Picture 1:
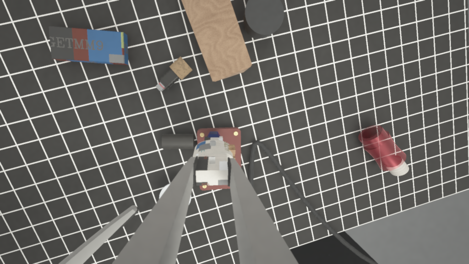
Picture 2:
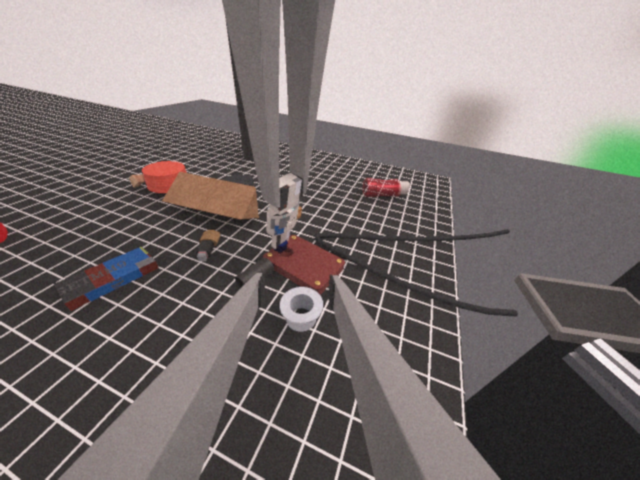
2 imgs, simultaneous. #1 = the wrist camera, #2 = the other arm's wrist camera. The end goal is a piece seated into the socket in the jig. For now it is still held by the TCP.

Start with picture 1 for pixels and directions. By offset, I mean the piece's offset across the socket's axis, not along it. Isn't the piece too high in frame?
Yes

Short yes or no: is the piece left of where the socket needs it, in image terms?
Yes

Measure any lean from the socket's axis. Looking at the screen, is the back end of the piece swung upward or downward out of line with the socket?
downward

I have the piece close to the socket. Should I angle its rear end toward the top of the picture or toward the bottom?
Top

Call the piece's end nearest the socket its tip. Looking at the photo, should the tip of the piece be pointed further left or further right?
It should be pointed further left.

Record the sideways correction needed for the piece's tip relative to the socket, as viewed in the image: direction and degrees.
Left, 2°

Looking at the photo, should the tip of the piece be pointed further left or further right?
It should be pointed further left.
